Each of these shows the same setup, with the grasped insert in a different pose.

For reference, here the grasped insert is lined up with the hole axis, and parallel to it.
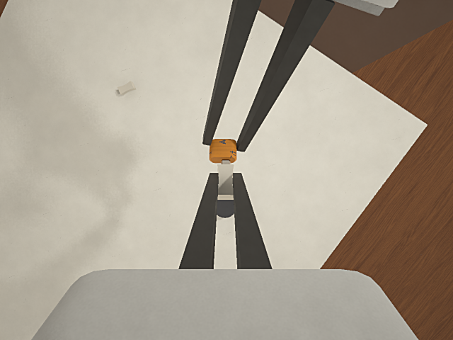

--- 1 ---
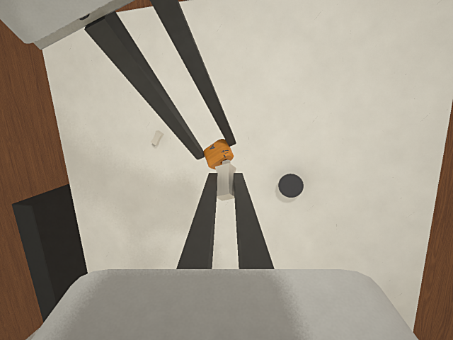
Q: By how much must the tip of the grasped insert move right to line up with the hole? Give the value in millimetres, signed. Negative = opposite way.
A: -1.6

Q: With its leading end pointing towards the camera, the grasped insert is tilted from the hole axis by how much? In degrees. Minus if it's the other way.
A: 0
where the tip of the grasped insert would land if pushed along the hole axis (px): (225, 159)
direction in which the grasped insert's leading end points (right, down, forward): [0.00, -0.90, 0.43]
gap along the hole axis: 1.1 mm

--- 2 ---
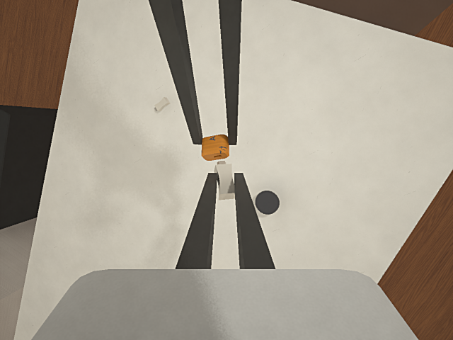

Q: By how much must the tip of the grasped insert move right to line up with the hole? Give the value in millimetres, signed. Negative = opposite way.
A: -3.2

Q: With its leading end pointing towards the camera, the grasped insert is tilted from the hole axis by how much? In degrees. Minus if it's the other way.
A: -4
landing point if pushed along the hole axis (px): (221, 158)
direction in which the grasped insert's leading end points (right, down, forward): [-0.16, -0.86, 0.48]
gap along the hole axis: 3.0 mm

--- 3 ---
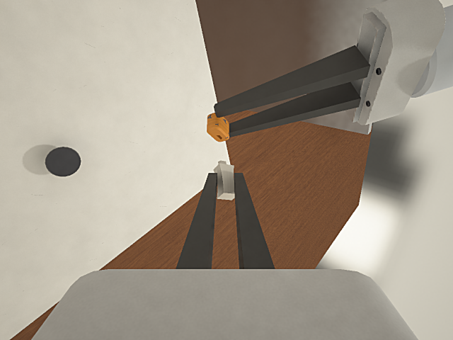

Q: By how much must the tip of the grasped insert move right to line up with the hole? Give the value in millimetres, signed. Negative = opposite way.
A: -2.7

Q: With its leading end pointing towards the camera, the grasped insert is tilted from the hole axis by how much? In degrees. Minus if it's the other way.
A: -4
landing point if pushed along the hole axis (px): (222, 136)
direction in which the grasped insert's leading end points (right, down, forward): [-0.14, -0.87, 0.48]
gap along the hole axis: 24.2 mm

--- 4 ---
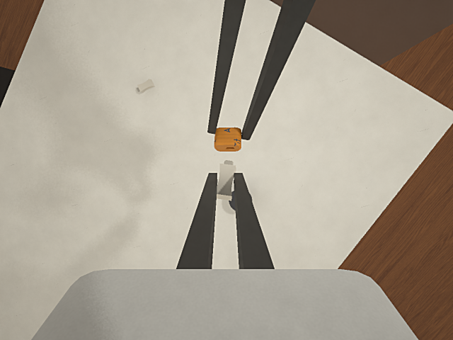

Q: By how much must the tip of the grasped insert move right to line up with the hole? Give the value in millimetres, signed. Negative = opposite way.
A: 0.6

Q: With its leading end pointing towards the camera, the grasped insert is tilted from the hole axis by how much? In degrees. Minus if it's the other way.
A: 0
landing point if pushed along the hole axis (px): (229, 149)
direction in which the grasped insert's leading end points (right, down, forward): [0.15, -0.90, 0.42]
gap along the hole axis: 11.2 mm

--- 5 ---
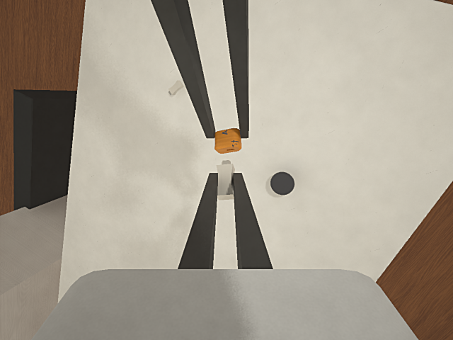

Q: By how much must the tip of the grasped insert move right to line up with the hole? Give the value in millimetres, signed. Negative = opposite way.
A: 3.7

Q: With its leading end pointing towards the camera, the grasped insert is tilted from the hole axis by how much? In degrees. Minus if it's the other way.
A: -6
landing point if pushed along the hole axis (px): (225, 148)
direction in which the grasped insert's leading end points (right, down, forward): [0.00, -0.90, 0.43]
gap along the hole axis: 11.1 mm

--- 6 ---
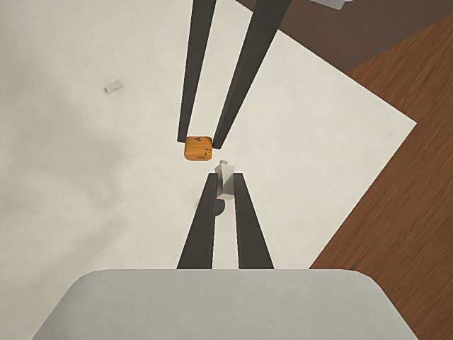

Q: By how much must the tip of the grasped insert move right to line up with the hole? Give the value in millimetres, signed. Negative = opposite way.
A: -18.9

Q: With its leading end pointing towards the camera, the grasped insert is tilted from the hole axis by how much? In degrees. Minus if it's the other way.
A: -1
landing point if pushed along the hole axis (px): (224, 159)
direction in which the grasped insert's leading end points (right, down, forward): [-0.06, -0.89, 0.45]
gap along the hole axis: 1.7 mm

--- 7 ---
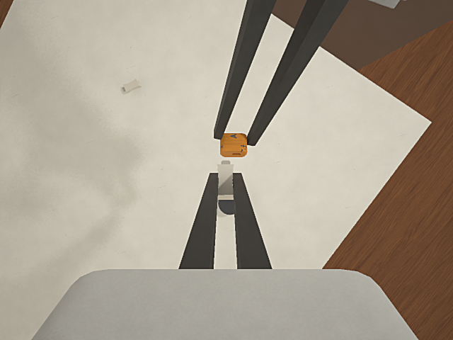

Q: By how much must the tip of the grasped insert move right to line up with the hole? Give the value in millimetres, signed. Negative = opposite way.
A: 8.7

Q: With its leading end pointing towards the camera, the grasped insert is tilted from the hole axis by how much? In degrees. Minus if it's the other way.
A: 0
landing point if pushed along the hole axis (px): (225, 154)
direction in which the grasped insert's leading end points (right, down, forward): [0.00, -0.90, 0.43]
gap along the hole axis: 6.3 mm
